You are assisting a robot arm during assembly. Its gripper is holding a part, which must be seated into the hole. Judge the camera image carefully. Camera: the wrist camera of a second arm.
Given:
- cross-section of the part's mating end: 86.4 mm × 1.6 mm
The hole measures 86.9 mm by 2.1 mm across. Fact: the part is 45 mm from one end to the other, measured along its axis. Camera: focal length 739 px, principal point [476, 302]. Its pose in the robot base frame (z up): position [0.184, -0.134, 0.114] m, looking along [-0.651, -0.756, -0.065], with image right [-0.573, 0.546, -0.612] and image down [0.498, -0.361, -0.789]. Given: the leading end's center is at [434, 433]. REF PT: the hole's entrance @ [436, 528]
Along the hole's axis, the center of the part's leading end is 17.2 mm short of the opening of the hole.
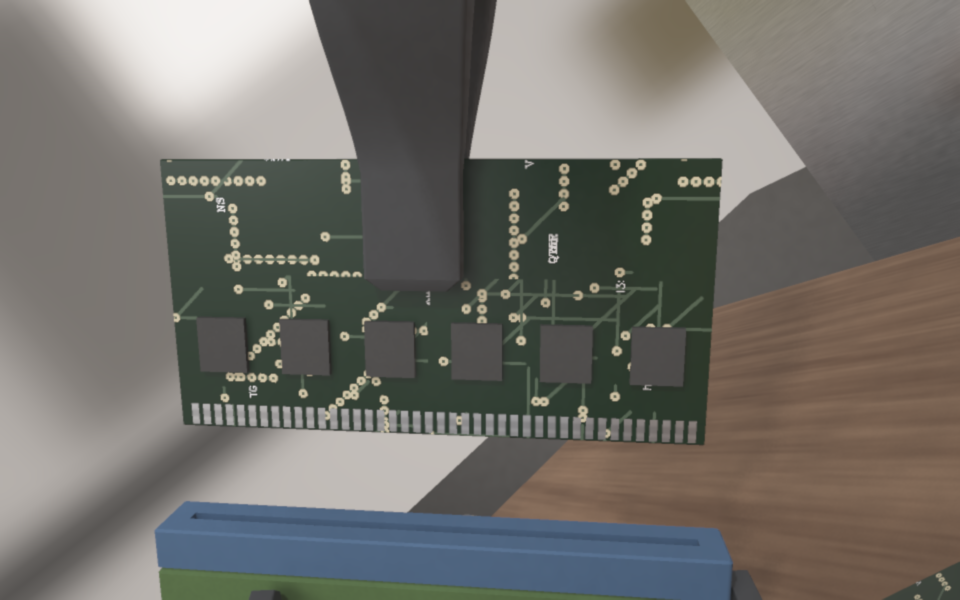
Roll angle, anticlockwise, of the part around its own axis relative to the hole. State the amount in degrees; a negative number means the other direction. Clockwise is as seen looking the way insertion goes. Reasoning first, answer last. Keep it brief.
Across its leading end, its midline runs from [197, 423] to [690, 443]
Matched to the hole, that would run from [197, 423] to [690, 443]
So it's rolled about 0°
Answer: 0
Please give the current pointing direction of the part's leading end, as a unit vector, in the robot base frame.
[0.35, -0.51, -0.79]
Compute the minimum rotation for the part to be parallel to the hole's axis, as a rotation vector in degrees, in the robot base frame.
[0, 0, 0]
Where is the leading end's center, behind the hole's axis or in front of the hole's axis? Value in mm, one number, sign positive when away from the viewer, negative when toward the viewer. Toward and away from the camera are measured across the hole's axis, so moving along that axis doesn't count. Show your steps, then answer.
Leading end at [434, 433], hole at [436, 528]
Gap along the axis ≈ 17.2 mm
Pushed straight in, it lands at [436, 528]
Its miss has a component of 0.0 px toward the viewer
Scale that way ≈ 2.97 px/mm
Offset = 0.0 / 2.97 = 0.0 mm
Answer: 0.0
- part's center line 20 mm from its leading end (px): [432, 315]
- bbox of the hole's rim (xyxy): [198, 513, 690, 545]
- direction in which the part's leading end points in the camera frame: [0.00, 0.98, 0.21]
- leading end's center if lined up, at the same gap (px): [434, 433]
